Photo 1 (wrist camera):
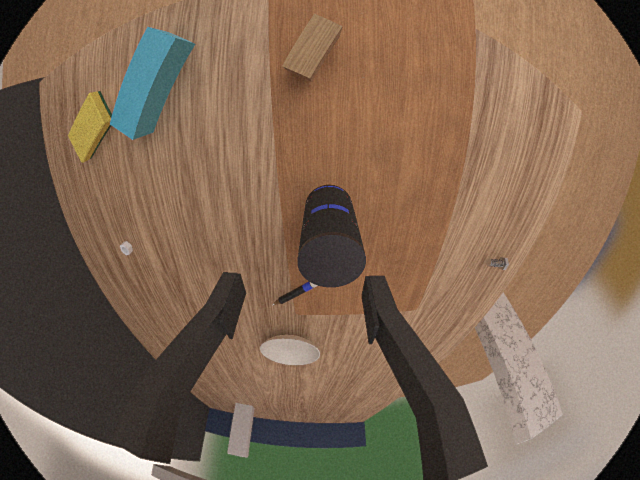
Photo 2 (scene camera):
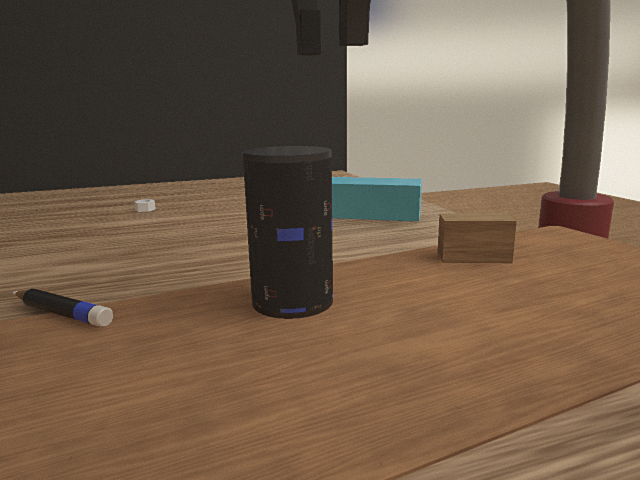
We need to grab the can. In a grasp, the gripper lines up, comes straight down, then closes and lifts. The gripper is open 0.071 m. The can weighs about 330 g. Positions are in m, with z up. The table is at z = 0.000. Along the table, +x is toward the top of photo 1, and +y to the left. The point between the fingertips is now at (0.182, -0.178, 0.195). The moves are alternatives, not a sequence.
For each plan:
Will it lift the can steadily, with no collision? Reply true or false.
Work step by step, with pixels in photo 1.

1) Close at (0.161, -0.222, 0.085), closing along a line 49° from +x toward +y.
Open fingertips: (328, 201) and (375, 240)
Their height above the table: 0.085 m
Way in: clear.
The fingers overlap it by 0.037 m from their tips.
They meet a corner or a slope.
That's too steep for friction to hold.
Answer: false

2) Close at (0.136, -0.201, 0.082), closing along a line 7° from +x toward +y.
Open fingertips: (328, 211) and (334, 264)
Their height above the table: 0.082 m
Way in: clear.
The fingers overlap it by 0.040 m from their tips.
Width at the pads: 0.065 m
Once gripped, the pads press on it head-on.
Weight: about 330 g
Center of mass: (330, 229), 0.001 m horizontally from the middle of where it's gripped
The pads can hold that.
Answer: true
